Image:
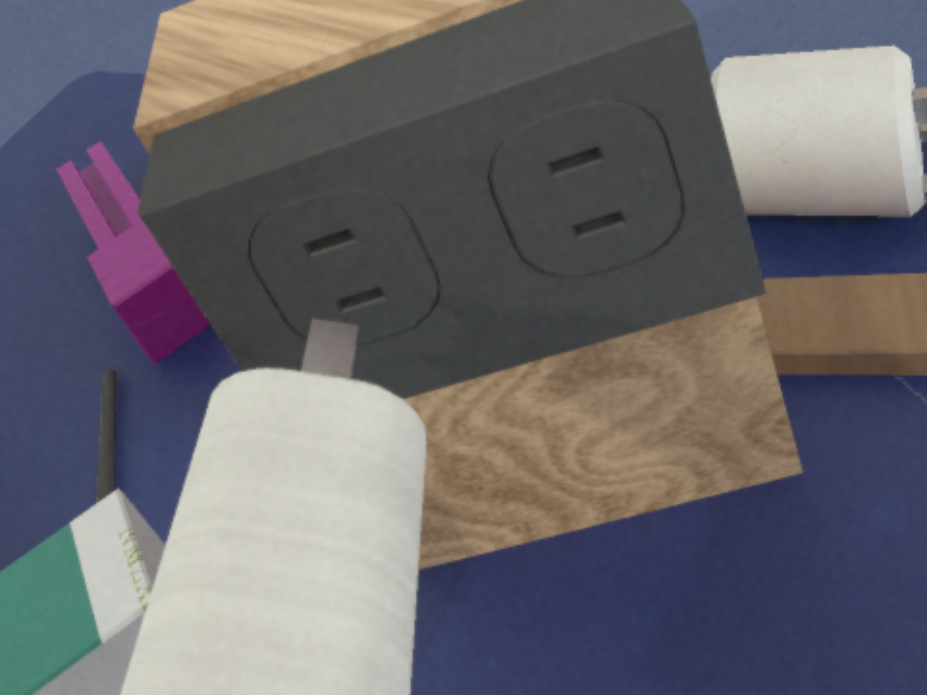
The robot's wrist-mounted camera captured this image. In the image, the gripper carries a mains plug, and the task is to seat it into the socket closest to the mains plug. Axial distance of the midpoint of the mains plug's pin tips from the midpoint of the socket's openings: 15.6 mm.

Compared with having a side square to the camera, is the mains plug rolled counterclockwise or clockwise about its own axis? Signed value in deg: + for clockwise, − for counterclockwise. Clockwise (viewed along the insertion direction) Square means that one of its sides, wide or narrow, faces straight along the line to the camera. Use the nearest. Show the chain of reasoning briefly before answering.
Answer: Across its tip, its midline runs from (311, 353) to (356, 359)
Square to the camera, that would run from (311, 351) to (355, 361)
So it's rolled about 5° counterclockwise
So: -5
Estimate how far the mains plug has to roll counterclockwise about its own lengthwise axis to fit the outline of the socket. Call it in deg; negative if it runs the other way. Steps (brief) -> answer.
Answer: Across its tip, its midline runs from (311, 353) to (356, 359)
Matched to the socket, that would run from (312, 360) to (354, 353)
So it's rolled about 24° clockwise
So: 24
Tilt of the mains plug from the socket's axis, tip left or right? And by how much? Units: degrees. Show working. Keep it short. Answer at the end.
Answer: Tip at (333, 356)
30 mm back along its center line: (297, 560)
If it were straight, that would be at (344, 564)
The difference has a component of 47.3 px left
At about 8.86 px/mm, that's 47.3 / 8.86 = 5.3 mm
Its rear end leans asin(5.3 / 30) = 10° that way, so its tip points right
So: Right, 10°
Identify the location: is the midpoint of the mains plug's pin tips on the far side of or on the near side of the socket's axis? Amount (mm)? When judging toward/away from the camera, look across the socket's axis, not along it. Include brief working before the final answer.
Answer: Tip at (333, 356), socket at (345, 272)
Gap along the axis ≈ 15.6 mm
Pushed straight in, it lands at (329, 276)
Its miss has a component of 3.9 px to the far side
Scale that way ≈ 4.87 px/mm
Offset = 3.9 / 4.87 = 0.8 mm
So: Far side, 0.8 mm
